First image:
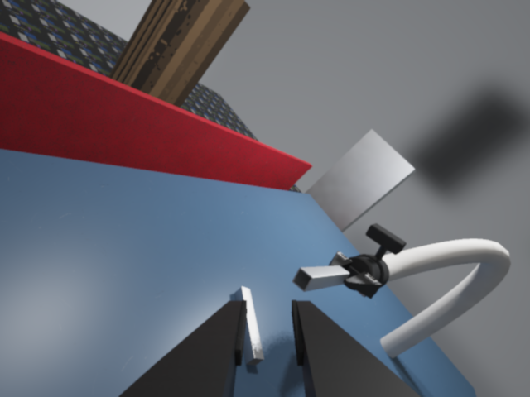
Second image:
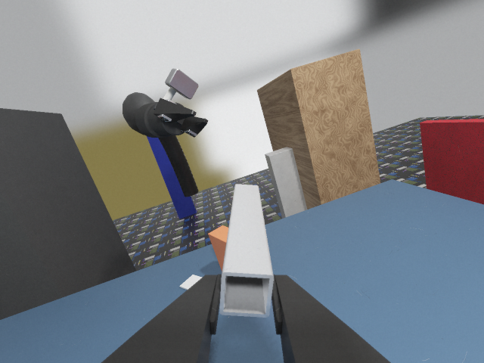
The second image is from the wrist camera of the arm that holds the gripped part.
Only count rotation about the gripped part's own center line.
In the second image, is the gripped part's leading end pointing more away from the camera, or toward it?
away

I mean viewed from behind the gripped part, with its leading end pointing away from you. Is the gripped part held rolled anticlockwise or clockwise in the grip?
clockwise
